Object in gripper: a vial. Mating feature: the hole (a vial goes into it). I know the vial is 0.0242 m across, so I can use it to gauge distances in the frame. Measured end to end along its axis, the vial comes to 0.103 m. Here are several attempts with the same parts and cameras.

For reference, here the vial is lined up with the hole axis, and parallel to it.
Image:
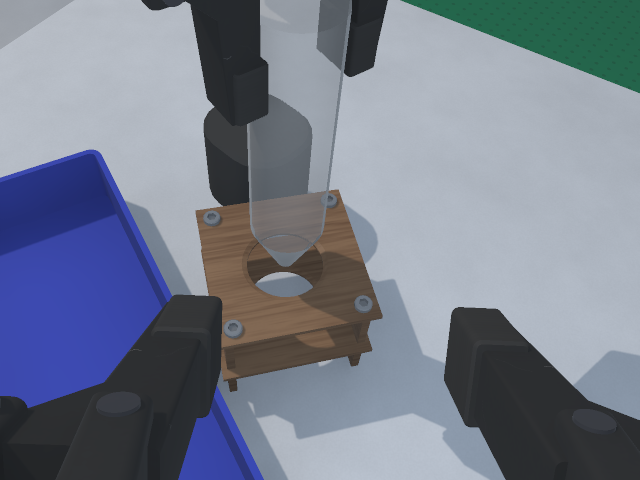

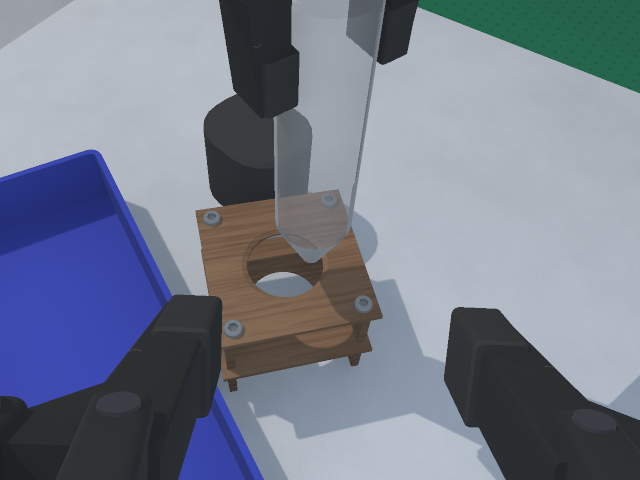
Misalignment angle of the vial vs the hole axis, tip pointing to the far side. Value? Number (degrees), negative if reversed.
1

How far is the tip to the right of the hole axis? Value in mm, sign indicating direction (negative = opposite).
8.8

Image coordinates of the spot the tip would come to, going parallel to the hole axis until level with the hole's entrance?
[309, 270]

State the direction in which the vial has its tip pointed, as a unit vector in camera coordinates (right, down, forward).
[-0.05, 0.58, 0.81]

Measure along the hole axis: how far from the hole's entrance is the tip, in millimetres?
9.4 mm

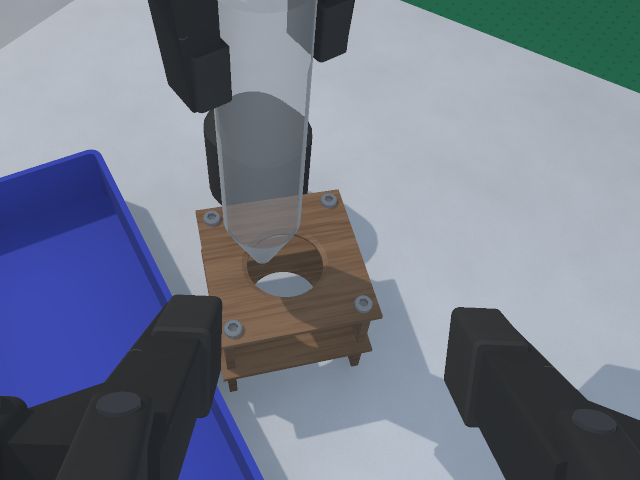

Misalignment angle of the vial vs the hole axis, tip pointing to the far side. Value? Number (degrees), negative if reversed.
0

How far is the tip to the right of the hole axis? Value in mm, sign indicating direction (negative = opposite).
-8.0

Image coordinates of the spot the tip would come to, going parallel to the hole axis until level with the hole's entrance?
[262, 270]

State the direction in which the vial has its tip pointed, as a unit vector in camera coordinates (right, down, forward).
[-0.07, 0.59, 0.80]

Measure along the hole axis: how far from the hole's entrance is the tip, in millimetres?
8.8 mm

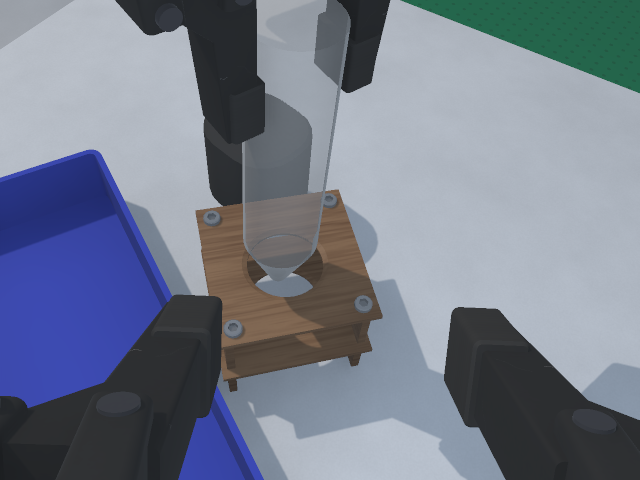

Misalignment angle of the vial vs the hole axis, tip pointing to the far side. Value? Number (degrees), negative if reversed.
-1

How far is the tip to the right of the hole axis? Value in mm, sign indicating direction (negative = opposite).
-2.4

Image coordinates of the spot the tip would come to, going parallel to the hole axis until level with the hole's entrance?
[278, 274]

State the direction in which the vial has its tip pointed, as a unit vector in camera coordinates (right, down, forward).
[-0.09, 0.60, 0.80]

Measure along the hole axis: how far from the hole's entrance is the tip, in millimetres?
0.2 mm

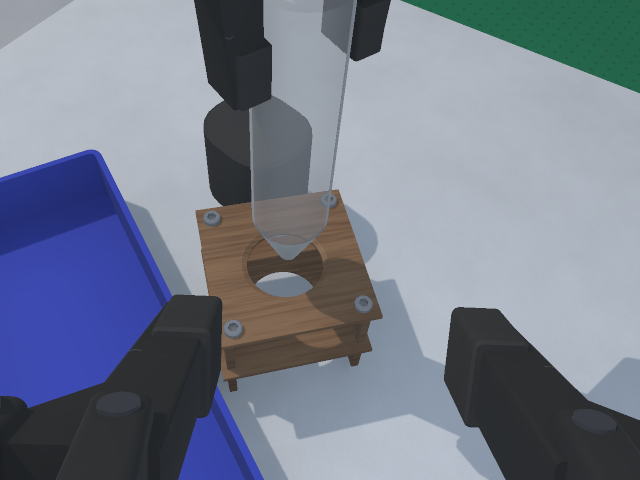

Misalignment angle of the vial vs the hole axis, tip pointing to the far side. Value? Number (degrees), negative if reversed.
0

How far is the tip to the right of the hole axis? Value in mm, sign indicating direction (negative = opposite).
0.8

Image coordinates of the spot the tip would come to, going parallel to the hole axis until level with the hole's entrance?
[287, 265]

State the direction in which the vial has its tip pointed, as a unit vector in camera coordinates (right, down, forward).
[-0.07, 0.59, 0.80]

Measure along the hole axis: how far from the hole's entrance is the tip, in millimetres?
7.8 mm

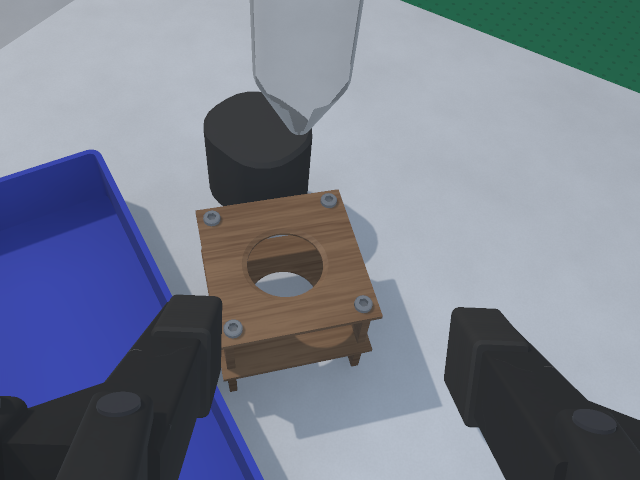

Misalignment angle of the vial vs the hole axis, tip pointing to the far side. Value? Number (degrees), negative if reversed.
8

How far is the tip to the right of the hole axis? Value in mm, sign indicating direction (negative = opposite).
2.0

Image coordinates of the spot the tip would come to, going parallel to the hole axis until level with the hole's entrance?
[291, 259]

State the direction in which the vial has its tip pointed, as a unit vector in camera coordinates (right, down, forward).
[-0.07, 0.47, 0.88]

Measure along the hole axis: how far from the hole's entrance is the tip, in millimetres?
65.5 mm

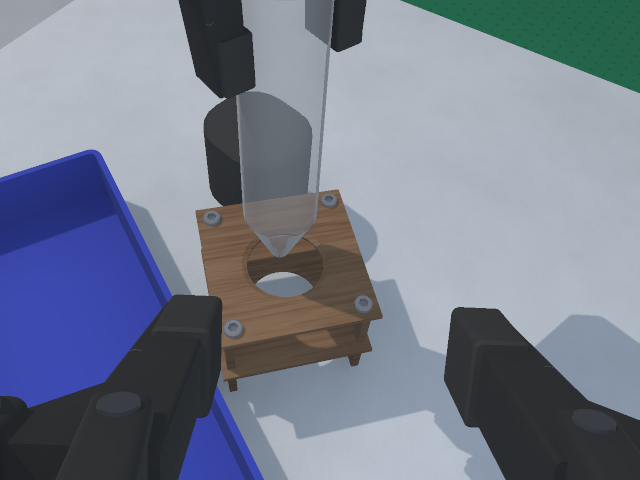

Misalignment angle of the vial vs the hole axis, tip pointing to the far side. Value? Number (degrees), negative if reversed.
-3

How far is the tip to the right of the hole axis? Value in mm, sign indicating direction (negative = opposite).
-2.2

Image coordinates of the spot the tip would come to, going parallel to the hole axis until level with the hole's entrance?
[279, 257]

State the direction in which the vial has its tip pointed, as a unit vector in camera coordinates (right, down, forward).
[-0.06, 0.63, 0.77]

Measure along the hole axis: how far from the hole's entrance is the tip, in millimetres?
4.0 mm
